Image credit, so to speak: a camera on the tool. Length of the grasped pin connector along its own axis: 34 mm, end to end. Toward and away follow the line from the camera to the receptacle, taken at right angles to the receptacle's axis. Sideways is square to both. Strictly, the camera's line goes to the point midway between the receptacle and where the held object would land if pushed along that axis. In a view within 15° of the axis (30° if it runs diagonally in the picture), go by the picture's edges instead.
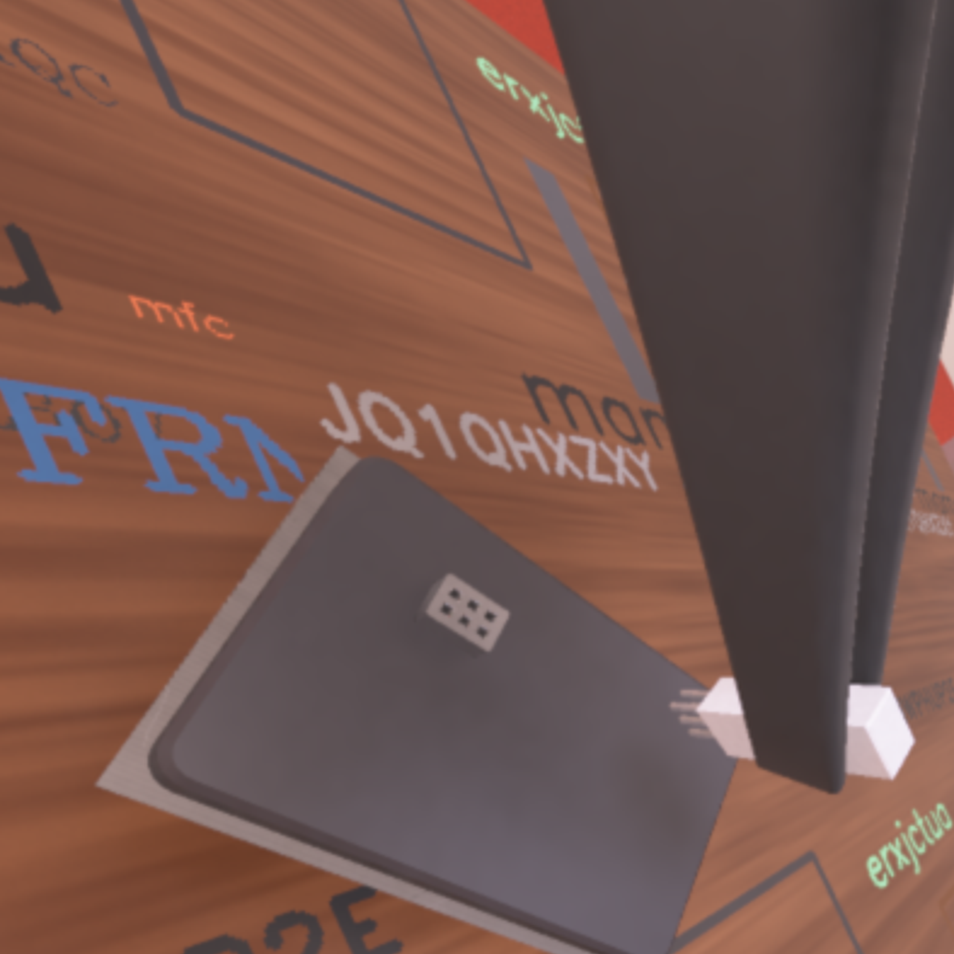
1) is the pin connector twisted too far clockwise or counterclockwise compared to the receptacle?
clockwise
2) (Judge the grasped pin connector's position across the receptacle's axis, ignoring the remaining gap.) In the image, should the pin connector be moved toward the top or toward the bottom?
Top
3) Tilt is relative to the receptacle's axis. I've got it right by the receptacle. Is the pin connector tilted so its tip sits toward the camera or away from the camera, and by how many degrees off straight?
Tip toward the camera, 2°
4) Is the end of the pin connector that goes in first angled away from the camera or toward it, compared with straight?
toward
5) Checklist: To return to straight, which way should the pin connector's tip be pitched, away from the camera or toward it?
The tip should be pitched 2° away from the camera.
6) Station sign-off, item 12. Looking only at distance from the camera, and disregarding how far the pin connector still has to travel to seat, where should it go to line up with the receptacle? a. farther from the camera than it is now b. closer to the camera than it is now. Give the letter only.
b
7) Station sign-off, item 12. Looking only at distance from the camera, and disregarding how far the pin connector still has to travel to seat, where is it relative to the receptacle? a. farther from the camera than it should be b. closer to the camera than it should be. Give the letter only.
a
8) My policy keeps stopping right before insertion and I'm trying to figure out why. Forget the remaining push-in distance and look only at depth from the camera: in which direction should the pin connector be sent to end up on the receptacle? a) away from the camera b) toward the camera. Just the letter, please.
b
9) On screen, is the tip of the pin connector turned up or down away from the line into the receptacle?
up
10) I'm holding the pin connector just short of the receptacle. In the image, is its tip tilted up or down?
Up
